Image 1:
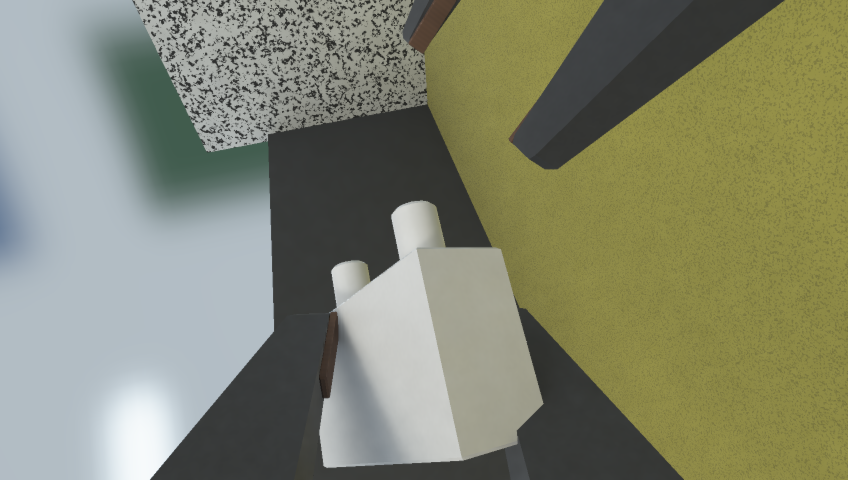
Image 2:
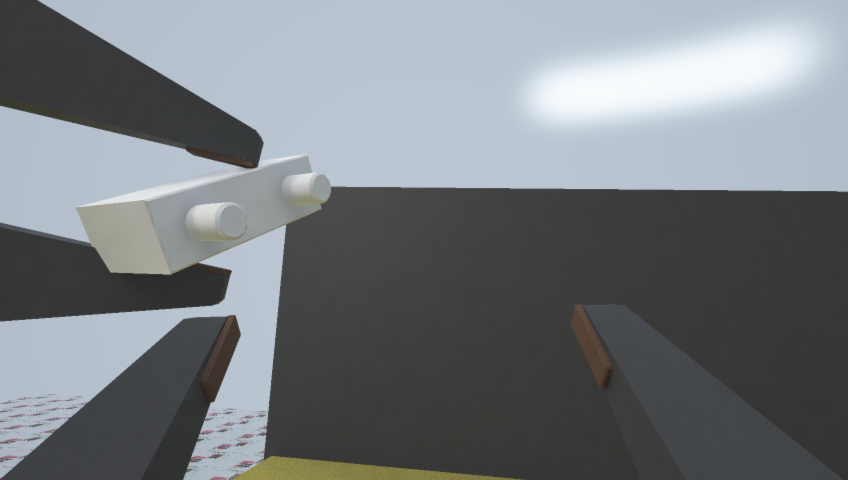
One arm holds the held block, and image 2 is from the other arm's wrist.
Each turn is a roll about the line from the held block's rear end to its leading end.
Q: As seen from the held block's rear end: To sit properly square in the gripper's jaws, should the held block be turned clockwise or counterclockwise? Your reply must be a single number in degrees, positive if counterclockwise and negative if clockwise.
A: 30.1

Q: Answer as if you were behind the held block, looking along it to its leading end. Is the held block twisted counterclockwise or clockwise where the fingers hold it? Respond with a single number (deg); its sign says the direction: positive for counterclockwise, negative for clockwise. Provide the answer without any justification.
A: -30.1

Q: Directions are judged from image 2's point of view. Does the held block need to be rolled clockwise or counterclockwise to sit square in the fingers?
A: Clockwise

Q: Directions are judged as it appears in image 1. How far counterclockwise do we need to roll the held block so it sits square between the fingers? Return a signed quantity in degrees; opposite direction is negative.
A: 30.1
